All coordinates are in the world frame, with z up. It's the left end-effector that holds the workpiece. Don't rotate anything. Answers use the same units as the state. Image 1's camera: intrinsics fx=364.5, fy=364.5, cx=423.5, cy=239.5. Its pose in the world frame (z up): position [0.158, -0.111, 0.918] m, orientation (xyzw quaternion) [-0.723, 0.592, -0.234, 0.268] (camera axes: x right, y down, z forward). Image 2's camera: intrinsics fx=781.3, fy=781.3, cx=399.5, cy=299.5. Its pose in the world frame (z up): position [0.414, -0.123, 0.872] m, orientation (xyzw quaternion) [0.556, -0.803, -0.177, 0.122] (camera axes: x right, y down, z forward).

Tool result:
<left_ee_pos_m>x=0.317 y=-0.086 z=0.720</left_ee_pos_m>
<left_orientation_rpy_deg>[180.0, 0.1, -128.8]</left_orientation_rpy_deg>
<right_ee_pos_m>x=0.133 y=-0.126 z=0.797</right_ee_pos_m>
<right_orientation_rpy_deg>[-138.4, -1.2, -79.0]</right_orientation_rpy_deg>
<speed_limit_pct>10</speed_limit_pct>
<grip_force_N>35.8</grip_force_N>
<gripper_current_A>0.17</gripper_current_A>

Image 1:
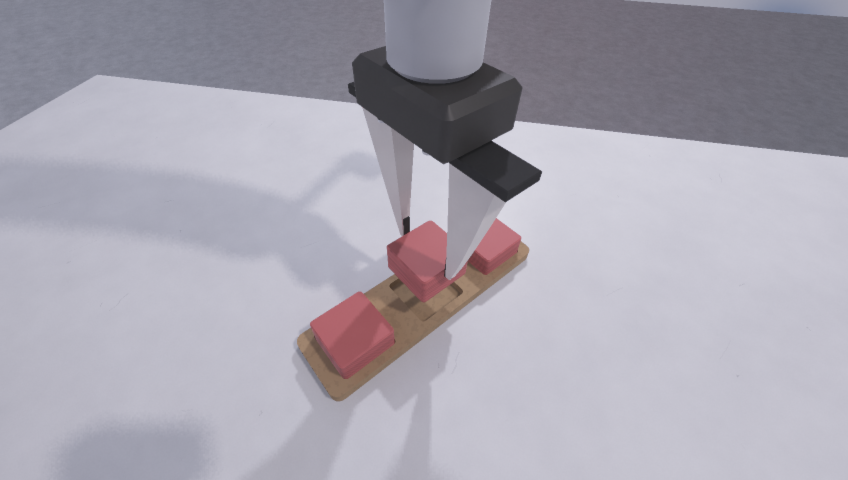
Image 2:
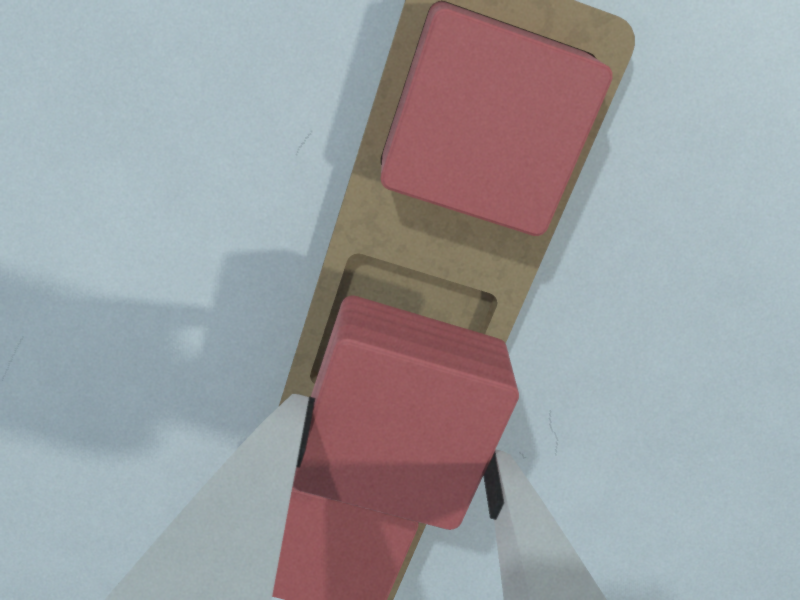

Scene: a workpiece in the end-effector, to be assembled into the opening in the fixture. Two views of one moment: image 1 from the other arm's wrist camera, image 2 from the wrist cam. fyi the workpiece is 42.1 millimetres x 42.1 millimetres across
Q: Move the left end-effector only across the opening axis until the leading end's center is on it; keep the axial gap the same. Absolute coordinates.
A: x=0.317 y=-0.086 z=0.720
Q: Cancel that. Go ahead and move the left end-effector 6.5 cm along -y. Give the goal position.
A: x=0.317 y=-0.151 z=0.720
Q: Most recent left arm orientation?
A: [180.0, 0.1, -128.8]
